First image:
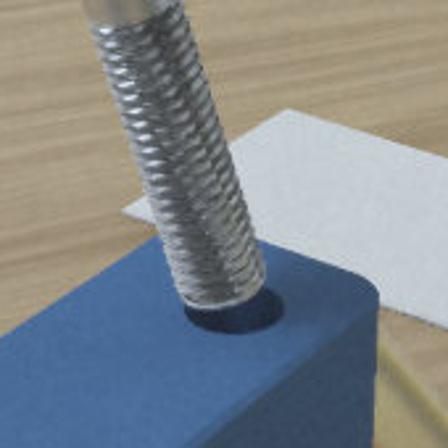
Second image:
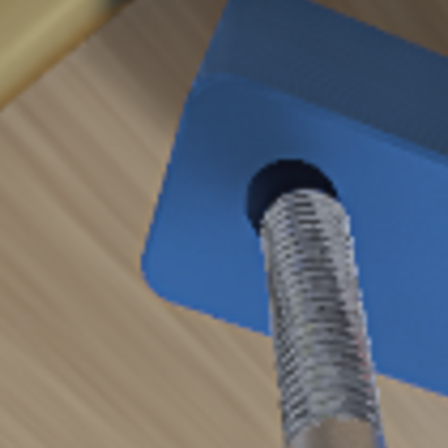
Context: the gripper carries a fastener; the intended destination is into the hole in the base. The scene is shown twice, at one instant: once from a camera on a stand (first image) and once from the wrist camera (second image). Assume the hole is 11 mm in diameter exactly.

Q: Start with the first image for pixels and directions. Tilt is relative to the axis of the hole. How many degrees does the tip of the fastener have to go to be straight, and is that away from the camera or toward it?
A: 4°, toward the camera
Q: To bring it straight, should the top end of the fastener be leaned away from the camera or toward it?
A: Lean it 4 degrees away from the camera.
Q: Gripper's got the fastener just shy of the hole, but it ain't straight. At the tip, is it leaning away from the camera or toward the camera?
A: Away
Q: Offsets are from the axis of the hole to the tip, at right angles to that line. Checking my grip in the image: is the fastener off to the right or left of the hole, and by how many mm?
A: Left, 1 mm
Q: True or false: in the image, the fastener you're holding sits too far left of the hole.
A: True
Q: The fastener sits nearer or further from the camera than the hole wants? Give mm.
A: Nearer, 1 mm.
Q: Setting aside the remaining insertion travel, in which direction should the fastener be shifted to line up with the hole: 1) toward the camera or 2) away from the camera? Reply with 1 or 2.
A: 2
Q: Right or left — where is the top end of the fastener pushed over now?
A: It is pushed over to the left.
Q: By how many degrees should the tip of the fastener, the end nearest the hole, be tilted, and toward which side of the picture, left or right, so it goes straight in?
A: 15° to the left
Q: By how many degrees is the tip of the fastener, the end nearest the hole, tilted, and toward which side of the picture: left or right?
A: 15° to the right
